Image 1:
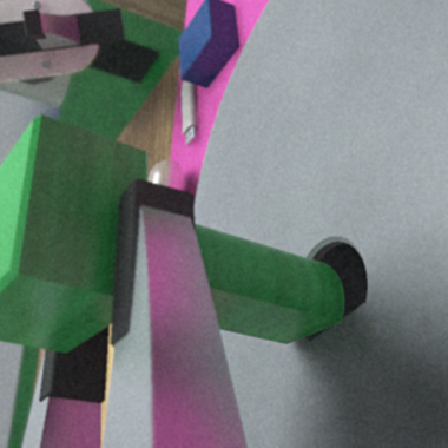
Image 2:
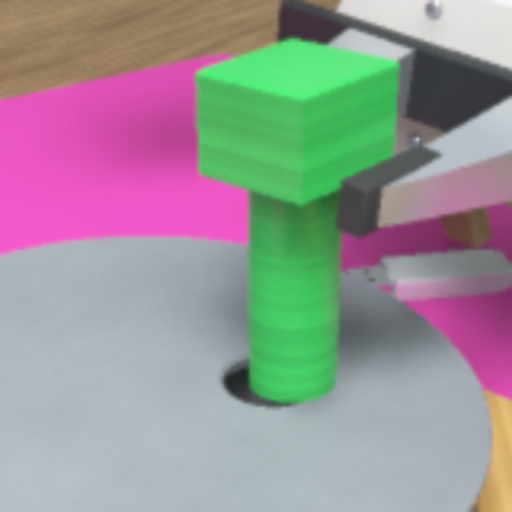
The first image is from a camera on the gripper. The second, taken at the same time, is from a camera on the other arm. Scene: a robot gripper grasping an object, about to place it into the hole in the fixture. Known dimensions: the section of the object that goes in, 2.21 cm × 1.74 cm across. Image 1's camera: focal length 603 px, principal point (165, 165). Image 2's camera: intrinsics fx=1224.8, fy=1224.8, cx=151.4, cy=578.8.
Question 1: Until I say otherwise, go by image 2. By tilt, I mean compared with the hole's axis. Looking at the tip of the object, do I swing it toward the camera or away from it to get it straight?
Away

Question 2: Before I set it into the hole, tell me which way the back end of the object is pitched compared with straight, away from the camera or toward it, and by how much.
Away from the camera by 4°

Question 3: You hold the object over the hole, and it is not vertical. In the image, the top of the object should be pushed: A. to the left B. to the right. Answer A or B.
B

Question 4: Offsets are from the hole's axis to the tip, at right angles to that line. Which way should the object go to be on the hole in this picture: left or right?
left

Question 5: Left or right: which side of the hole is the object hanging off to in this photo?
right

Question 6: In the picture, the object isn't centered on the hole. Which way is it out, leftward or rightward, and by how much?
Rightward, 5.9 mm

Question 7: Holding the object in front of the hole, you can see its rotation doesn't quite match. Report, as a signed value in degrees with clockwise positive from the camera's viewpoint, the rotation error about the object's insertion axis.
+6 degrees

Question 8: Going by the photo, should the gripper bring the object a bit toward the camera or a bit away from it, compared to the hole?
A bit away from the camera, 2.1 mm.

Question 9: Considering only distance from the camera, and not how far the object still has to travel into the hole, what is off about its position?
It is too close to the camera
